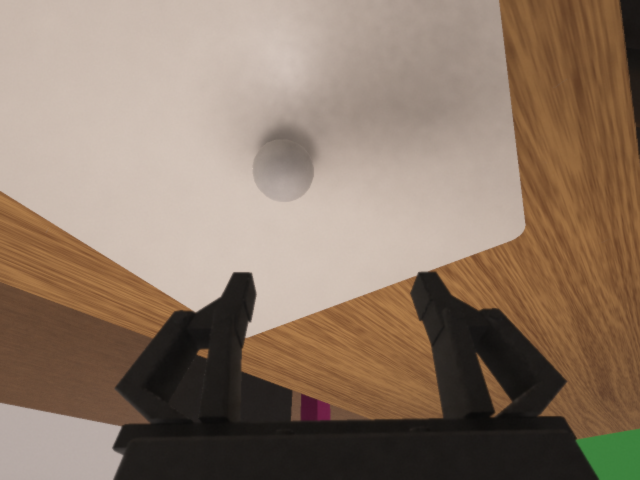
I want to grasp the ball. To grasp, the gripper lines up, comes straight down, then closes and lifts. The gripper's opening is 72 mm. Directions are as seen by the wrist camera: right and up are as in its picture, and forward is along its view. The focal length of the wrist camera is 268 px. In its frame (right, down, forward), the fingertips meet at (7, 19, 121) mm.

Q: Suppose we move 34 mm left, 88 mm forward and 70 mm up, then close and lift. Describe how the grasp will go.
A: It's held firmly, and lifts cleanly.
